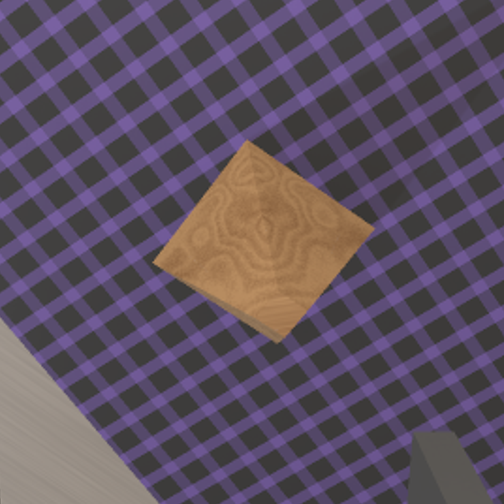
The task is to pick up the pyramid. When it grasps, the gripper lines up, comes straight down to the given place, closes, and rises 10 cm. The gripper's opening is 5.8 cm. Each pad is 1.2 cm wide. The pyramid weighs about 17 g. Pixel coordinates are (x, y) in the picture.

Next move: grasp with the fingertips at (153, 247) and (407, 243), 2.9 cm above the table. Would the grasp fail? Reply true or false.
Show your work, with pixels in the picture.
Way in: clear.
The fingers overlap it by 0.6 cm from their tips.
They meet a corner or a slope.
That's too steep for friction to hold.
Answer: true
